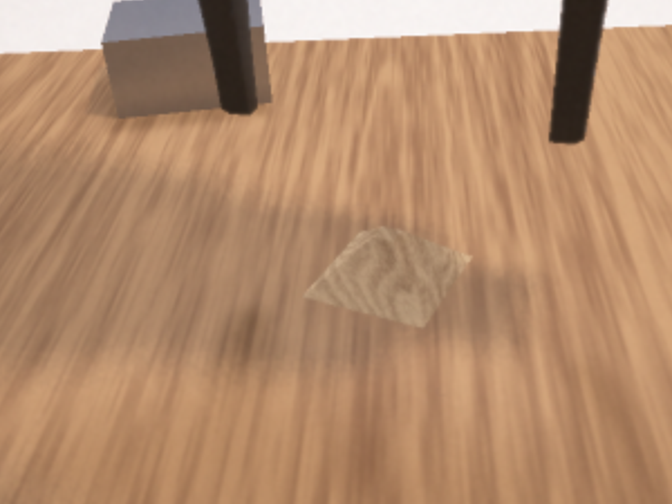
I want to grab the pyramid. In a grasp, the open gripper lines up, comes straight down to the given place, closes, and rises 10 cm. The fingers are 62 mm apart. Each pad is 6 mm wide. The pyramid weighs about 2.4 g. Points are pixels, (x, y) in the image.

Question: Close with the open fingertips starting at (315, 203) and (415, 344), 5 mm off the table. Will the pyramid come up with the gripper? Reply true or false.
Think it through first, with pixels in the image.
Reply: Way in: clear.
The fingers overlap it by 5 mm from their tips.
They meet a corner or a slope.
That's too steep for friction to hold.
Answer: false
